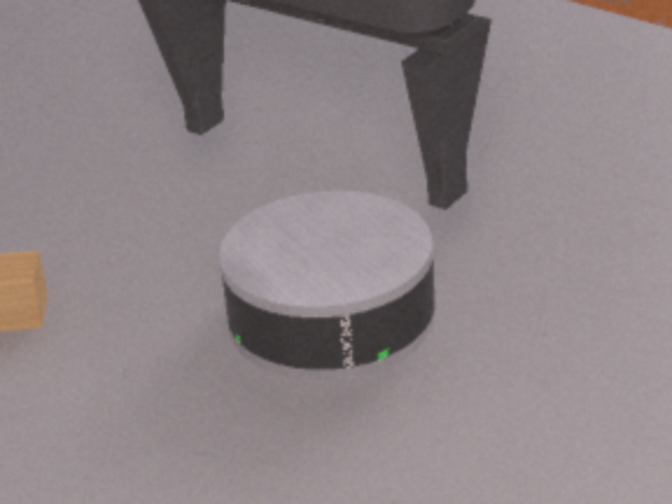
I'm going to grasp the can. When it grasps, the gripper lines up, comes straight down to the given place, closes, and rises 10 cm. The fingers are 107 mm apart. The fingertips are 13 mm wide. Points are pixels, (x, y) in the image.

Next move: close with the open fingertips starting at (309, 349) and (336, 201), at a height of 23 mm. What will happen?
It's held firmly, and lifts cleanly.
